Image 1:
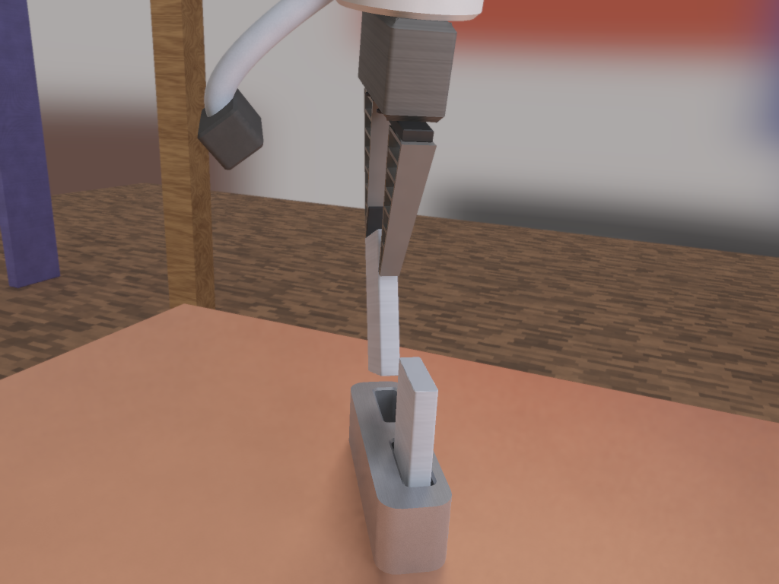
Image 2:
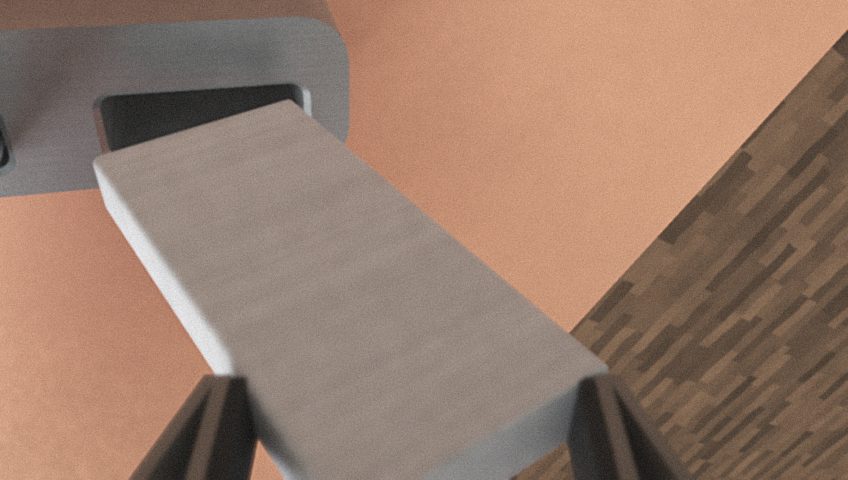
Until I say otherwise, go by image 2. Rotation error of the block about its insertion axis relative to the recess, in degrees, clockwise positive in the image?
-3
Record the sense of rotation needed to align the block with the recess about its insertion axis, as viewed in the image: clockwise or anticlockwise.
clockwise
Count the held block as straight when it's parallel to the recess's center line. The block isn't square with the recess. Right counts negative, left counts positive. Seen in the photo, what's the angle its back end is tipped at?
-21°
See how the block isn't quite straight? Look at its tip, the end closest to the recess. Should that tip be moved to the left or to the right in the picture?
Right
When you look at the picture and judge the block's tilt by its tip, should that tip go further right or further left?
The tip should go further right.
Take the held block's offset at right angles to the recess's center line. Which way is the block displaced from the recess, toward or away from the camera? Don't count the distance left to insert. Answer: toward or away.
toward
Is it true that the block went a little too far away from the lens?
No
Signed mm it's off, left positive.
1.4 mm
